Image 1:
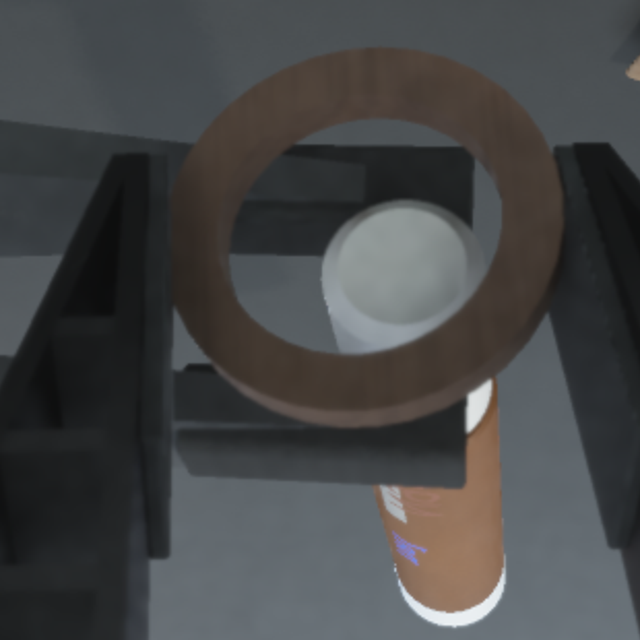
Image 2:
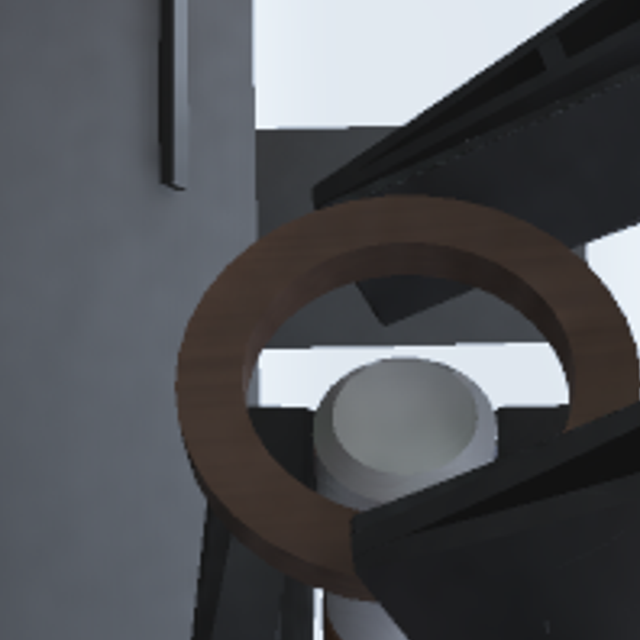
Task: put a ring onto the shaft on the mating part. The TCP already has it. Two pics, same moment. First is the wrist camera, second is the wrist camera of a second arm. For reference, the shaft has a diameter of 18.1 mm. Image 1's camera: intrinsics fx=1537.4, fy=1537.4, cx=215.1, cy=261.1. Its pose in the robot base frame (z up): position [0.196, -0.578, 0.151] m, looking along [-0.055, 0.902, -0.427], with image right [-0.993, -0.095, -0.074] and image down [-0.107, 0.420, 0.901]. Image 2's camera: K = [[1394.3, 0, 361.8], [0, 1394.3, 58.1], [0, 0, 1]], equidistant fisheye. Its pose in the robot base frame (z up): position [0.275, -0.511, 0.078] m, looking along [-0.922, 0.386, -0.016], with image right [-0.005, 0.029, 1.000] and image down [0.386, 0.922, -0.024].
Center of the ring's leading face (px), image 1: (364, 240)
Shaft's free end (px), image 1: (401, 265)
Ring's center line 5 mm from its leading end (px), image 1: (356, 219)
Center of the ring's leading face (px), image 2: (408, 401)
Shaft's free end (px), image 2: (405, 415)
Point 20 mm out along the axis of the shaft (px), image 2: (405, 275)
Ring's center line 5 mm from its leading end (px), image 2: (409, 370)
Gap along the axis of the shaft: 6.7 mm
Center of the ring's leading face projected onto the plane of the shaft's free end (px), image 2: (408, 443)
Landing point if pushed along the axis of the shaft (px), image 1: (370, 267)
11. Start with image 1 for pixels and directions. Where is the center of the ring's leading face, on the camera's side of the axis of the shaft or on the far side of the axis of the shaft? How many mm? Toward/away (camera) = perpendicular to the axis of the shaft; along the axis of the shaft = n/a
Far side, 0.4 mm
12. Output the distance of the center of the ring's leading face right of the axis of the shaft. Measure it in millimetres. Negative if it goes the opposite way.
-3.4
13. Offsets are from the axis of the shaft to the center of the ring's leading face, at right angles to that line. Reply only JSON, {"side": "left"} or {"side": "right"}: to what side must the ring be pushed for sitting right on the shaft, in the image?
{"side": "right"}
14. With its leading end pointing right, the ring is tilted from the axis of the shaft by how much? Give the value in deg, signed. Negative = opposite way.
+5
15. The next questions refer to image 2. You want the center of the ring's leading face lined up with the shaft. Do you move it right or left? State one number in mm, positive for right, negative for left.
-0.3
